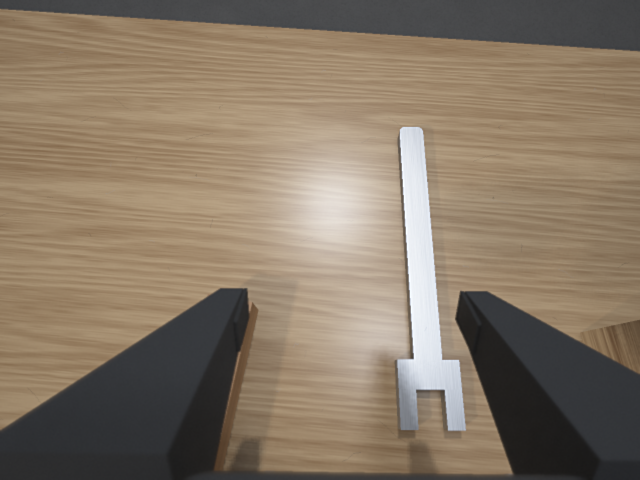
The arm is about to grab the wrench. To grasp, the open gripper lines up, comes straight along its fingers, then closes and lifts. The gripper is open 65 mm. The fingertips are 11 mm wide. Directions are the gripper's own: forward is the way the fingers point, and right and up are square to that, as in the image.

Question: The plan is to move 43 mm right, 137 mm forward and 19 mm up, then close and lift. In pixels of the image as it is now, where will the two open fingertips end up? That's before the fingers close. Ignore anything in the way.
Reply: [357, 143] and [468, 145]

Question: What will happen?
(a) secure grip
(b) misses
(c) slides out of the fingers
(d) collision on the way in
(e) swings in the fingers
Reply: a

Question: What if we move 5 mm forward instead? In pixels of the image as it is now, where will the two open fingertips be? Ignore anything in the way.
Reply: [251, 293] and [452, 296]

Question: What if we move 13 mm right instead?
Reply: [289, 302] and [498, 305]

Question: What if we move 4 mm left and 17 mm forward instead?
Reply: [245, 274] and [431, 276]

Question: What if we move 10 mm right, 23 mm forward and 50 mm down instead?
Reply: [289, 371] and [446, 373]

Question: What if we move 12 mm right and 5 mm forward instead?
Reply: [286, 293] and [488, 296]

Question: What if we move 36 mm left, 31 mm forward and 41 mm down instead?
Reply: [181, 342] and [335, 344]

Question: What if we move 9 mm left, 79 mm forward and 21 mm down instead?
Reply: [258, 246] and [387, 248]

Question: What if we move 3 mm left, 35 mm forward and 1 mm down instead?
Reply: [257, 254] and [424, 256]
